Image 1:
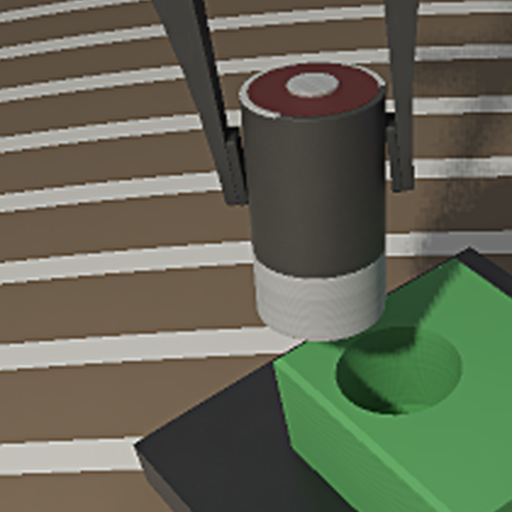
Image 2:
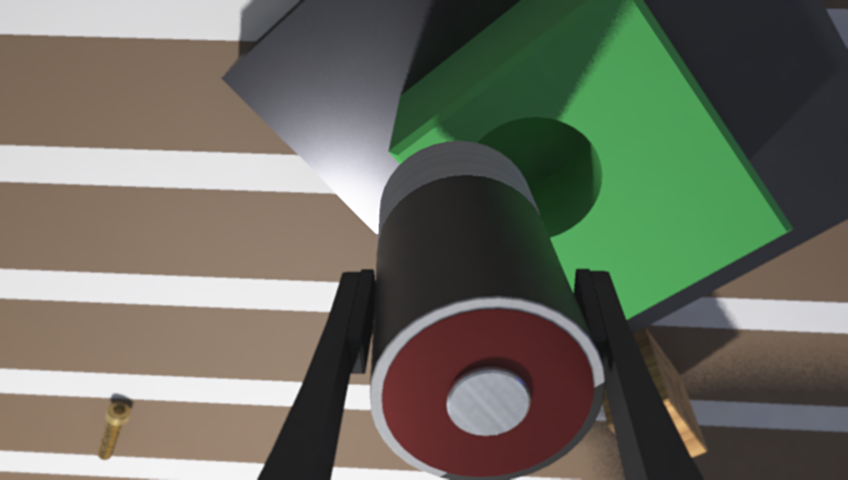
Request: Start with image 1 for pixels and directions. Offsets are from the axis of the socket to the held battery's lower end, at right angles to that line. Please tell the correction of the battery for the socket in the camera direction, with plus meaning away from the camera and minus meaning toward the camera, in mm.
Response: -6.0 mm
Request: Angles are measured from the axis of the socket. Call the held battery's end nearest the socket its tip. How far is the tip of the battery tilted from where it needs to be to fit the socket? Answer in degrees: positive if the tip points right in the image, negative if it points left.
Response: -6°
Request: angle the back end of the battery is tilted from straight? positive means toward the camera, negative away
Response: -5°
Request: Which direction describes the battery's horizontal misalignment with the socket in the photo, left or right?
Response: Left
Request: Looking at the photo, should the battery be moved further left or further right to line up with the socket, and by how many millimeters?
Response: Further right, 17.6 mm
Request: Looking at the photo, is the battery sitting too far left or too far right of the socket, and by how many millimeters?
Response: Too far left, 17.6 mm
